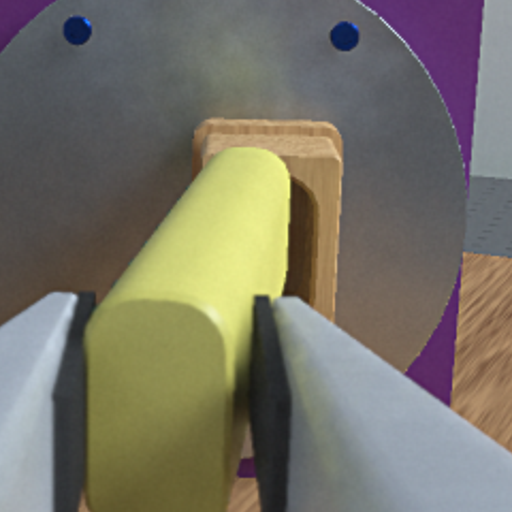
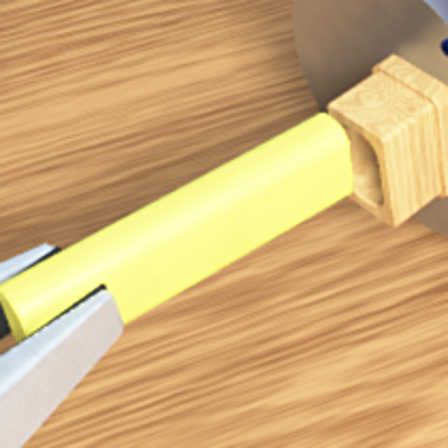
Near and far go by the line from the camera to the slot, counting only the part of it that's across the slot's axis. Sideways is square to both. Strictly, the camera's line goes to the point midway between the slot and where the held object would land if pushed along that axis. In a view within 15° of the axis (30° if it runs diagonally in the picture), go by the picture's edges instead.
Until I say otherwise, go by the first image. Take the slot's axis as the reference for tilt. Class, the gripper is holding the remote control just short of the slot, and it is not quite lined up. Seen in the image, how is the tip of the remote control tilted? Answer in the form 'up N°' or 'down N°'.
down 1.5°

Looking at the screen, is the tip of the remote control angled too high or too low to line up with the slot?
Too low

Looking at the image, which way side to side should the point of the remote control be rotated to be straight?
Left

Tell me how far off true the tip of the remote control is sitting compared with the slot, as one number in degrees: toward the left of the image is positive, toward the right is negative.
-6.0°

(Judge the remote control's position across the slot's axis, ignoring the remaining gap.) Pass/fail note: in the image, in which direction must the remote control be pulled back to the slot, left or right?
Right

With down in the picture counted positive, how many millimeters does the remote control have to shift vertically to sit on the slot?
7 mm

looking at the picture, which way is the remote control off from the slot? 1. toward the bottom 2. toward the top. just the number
2

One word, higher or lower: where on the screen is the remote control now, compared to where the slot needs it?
higher
